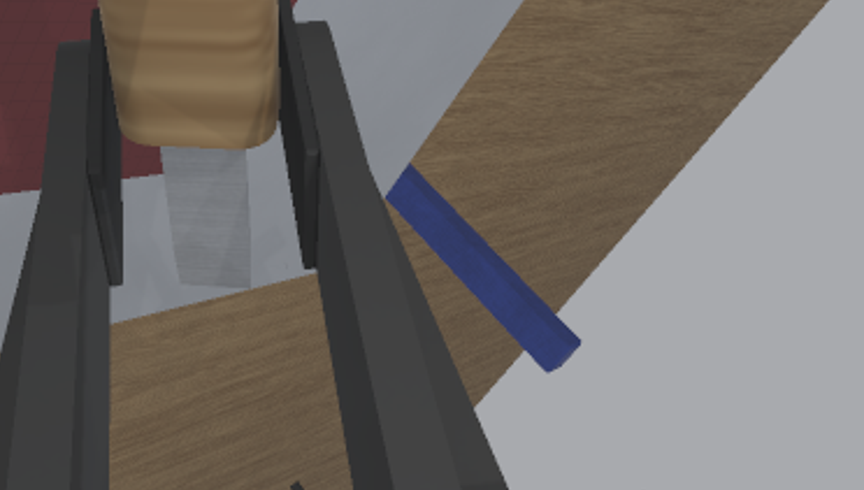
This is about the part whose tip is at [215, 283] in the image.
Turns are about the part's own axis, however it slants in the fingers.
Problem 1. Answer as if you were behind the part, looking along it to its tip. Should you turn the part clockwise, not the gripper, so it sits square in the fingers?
No

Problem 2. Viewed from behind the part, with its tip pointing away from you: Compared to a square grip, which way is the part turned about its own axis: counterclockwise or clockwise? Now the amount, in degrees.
Clockwise, 11°

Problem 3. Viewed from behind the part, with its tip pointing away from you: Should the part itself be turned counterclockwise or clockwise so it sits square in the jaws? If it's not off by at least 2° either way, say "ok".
Counterclockwise
